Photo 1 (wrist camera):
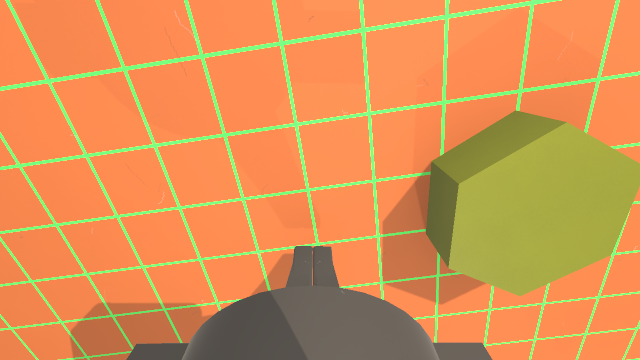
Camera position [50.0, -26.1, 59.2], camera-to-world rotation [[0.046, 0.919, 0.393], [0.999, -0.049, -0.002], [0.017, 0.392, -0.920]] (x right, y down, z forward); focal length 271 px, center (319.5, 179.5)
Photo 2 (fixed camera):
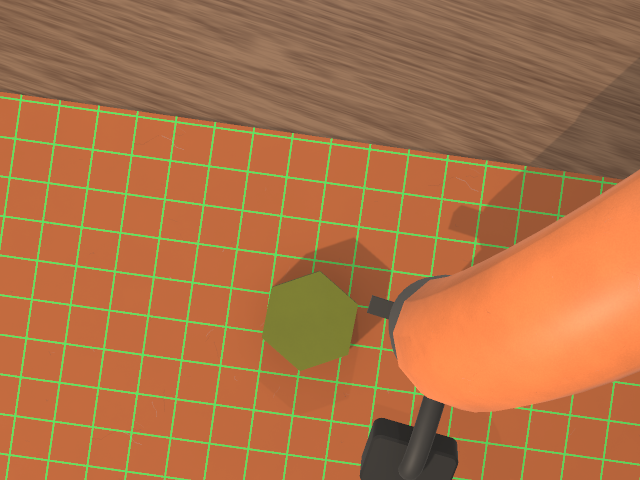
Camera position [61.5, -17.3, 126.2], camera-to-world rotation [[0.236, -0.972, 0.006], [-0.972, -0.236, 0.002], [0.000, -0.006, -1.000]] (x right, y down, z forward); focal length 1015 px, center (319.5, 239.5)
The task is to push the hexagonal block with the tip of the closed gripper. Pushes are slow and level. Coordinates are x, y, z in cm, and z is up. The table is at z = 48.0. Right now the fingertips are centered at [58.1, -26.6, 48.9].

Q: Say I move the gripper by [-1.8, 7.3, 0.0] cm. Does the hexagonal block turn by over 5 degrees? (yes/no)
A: no
